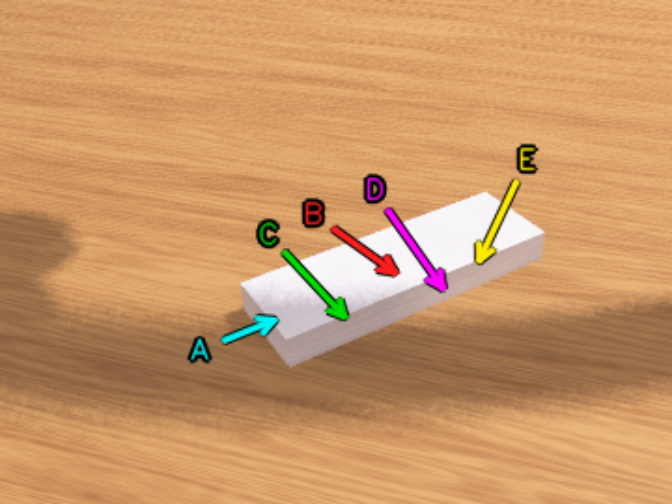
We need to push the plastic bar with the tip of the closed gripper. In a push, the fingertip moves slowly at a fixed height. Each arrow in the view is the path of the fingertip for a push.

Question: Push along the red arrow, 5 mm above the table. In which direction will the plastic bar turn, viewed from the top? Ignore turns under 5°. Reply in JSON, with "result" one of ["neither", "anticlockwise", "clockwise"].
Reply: {"result": "neither"}
